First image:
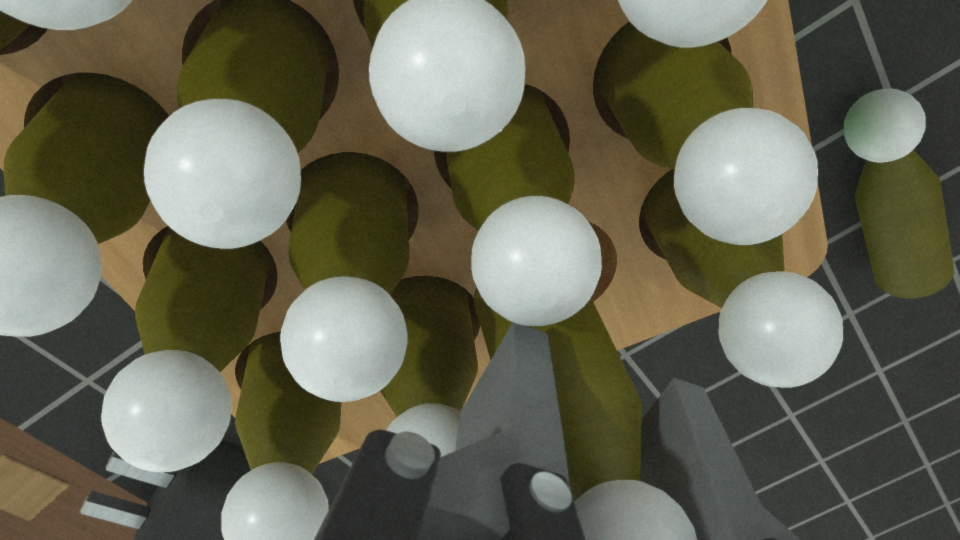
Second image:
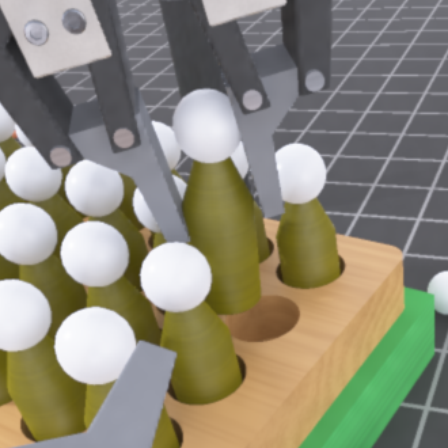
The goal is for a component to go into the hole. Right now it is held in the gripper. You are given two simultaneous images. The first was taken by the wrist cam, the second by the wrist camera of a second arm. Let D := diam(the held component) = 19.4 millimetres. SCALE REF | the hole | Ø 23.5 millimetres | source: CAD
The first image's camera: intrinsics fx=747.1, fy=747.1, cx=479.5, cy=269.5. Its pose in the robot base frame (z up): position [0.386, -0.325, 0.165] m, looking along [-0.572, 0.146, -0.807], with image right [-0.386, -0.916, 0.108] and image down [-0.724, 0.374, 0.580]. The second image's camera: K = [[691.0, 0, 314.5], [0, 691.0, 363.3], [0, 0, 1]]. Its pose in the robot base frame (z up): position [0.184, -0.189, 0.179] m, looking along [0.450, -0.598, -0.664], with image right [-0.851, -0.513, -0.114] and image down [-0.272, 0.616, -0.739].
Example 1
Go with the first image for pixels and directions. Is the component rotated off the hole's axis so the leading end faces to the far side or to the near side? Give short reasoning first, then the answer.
If it were straight, the component would be seen about 39° from end-on
It's seen about 42° from end-on
Its rear end leans 42 - 39 = 3° to the far side, so its leading end points to the near side
Final answer: Near side
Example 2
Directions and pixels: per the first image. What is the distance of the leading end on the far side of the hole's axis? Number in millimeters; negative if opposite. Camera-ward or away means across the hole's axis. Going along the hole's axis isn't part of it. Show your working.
The first image: leading end at (526, 290), hole at (557, 269)
The second image: leading end at (229, 296), hole at (262, 317)
Let g be the gap along the axis, d the offset away from the first image's camera, and s the offset to the right in the first image
s ≈ -6.5 mm
In the first image it looks 1.9 mm out along the axis: 0.61 g + 0.79 d + 0.03 s = 1.9
In the second image it looks 8.1 mm out along the axis: 0.8 g - 0.45 d + 0.4 s = 8.1
Solving: g = 10.4 mm, d = -5.4 mm
Final answer: -5.4
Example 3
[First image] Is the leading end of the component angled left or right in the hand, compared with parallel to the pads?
Left
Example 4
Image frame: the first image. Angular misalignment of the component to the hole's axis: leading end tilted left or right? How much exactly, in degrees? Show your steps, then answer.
Leading end at (526, 290)
30 mm back along its center line: (576, 418)
If it were straight, that would be at (559, 414)
The difference has a component of 14.5 px right
At about 6.83 px/mm, that's 14.5 / 6.83 = 2.1 mm
Its rear end leans asin(2.1 / 30) = 4° that way, so its leading end points left
Final answer: 4° left
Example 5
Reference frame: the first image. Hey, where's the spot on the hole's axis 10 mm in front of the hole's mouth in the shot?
(567, 301)
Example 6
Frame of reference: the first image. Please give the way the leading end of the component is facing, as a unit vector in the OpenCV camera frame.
[-0.19, -0.61, 0.77]
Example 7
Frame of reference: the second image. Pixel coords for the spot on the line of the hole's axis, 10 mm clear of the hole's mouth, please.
(257, 291)
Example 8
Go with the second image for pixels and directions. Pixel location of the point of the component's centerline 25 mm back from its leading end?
(220, 222)
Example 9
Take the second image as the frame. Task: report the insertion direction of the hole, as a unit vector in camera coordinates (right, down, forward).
[0.11, 0.74, 0.66]
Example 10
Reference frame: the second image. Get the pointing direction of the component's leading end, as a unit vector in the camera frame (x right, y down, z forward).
[0.02, 0.75, 0.66]
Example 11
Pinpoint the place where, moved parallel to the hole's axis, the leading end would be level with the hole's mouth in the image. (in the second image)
(235, 323)
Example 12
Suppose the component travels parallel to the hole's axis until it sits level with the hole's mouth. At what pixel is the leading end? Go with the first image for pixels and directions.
(518, 257)
